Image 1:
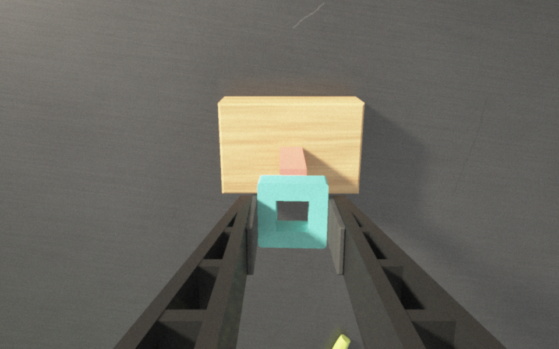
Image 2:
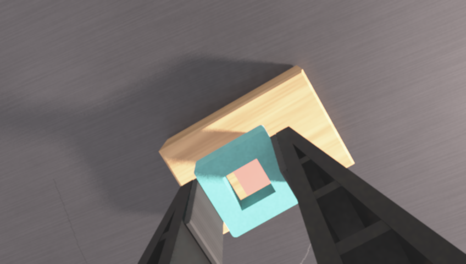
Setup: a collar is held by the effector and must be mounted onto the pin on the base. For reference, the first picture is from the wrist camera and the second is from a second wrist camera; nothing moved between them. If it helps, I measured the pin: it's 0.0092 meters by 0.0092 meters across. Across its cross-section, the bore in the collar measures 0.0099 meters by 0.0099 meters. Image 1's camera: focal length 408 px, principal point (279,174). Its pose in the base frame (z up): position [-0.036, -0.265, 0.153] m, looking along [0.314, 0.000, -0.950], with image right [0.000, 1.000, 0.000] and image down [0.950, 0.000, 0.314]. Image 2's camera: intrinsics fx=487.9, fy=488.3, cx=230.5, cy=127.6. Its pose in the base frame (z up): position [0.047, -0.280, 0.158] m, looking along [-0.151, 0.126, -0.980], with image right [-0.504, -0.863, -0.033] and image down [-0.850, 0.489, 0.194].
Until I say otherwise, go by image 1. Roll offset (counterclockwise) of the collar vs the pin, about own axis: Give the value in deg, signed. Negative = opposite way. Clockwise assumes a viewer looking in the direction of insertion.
0
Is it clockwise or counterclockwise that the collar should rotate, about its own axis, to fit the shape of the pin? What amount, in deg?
0°
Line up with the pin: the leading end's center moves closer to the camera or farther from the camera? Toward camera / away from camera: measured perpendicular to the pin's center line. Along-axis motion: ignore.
closer
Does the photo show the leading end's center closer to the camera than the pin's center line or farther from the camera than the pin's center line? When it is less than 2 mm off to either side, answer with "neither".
farther
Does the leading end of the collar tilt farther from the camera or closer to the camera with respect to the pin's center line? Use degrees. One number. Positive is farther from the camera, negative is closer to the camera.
+2
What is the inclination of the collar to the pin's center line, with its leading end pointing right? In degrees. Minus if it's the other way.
+2
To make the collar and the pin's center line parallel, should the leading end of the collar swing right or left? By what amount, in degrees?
2° left
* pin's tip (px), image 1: (292,181)
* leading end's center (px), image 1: (292,206)
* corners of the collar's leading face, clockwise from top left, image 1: (259,174), (326,175), (324,236), (260,235)
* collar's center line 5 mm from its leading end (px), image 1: (292,212)
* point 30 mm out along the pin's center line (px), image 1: (296,218)
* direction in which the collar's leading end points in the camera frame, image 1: [0.04, -0.29, 0.96]
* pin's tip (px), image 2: (252,175)
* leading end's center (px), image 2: (247,175)
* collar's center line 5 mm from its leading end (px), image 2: (248,181)
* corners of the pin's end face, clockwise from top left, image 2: (231,169), (258,154), (274,180), (247,195)
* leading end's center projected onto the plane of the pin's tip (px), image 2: (247,163)
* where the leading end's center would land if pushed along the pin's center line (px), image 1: (291,192)
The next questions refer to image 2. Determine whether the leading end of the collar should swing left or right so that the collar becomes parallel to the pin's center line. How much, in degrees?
3° right
